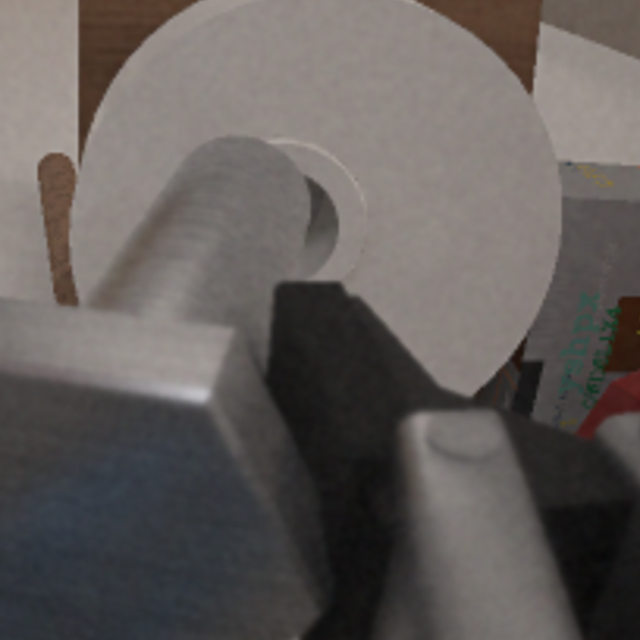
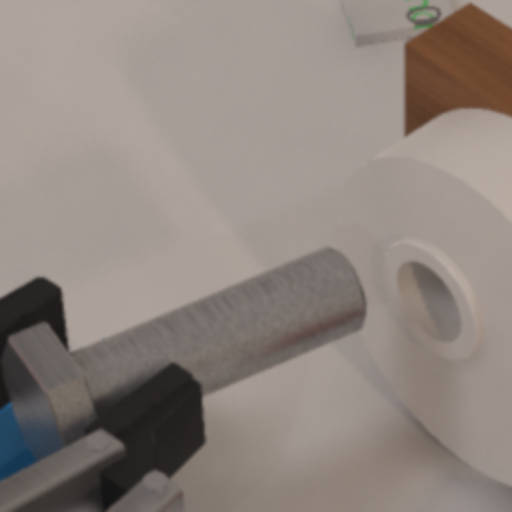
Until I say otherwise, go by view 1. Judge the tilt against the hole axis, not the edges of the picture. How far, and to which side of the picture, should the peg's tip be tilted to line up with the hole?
13° to the left

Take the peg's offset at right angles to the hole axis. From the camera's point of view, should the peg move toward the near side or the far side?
Toward the far side.

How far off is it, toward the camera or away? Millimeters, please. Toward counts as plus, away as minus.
+12 mm

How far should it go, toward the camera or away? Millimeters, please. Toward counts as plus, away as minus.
-12 mm

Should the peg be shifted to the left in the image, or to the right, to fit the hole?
It should be shifted to the right.

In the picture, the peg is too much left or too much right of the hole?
Too much left

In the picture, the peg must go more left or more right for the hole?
More right
